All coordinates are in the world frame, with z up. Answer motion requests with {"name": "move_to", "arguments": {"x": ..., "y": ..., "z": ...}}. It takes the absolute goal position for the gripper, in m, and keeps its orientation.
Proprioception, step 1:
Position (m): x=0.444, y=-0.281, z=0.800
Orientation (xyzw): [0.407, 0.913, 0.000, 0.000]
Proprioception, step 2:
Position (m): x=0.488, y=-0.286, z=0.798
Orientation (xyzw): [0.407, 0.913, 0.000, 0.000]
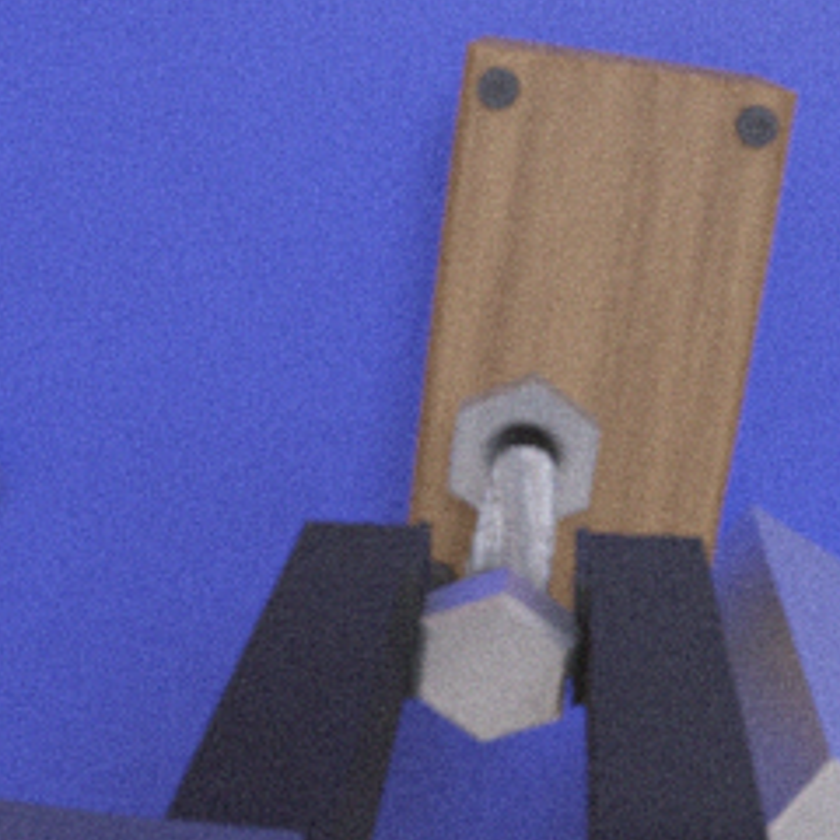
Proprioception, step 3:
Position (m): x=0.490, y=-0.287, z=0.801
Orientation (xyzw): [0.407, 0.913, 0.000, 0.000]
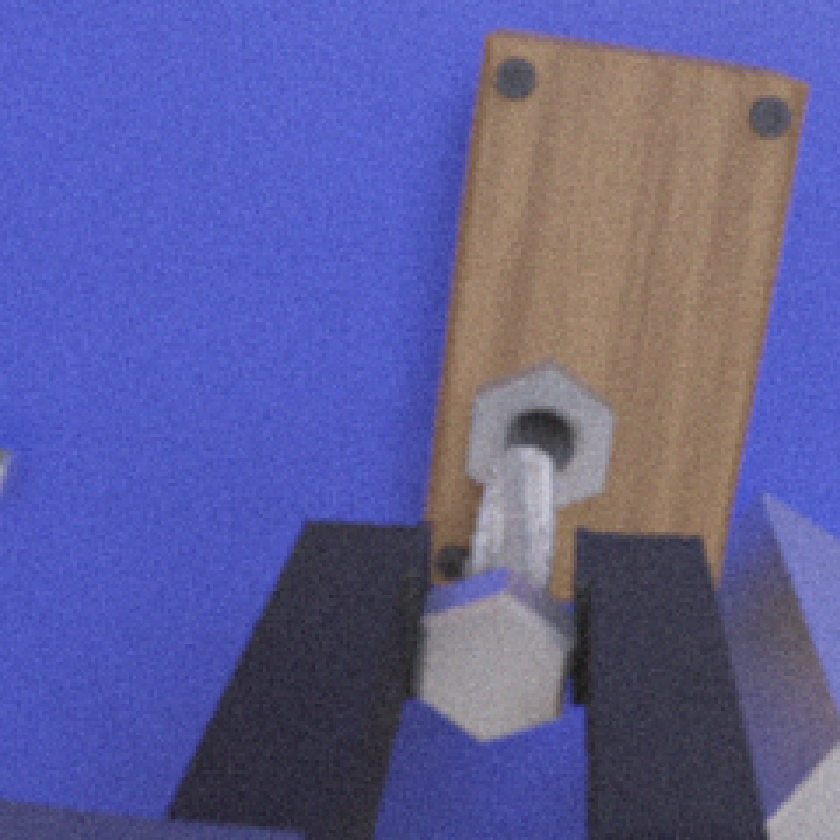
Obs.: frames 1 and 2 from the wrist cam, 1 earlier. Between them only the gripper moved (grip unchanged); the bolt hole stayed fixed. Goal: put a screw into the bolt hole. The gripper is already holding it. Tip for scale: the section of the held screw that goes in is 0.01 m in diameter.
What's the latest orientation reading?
[0.407, 0.913, 0.000, 0.000]
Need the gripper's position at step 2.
x=0.488, y=-0.286, z=0.798
